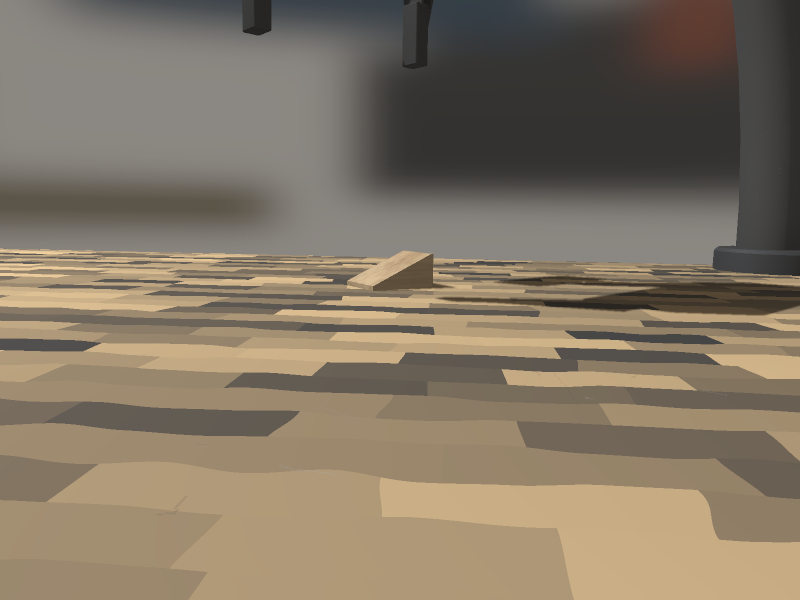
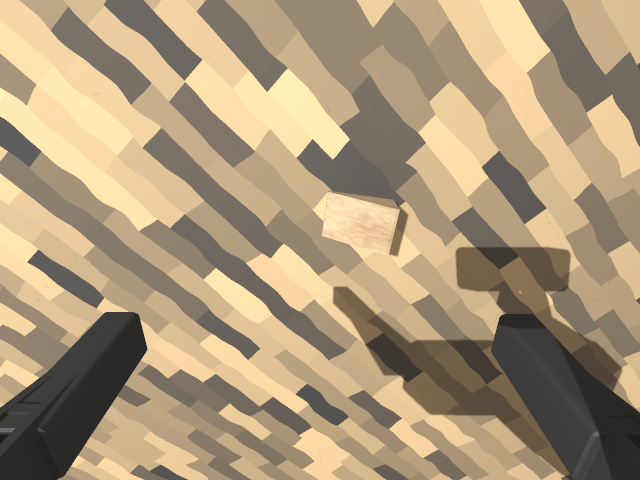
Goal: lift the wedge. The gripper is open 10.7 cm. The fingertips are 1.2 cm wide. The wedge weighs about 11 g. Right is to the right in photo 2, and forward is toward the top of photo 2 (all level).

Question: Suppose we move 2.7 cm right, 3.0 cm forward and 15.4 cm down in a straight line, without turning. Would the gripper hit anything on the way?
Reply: Yes
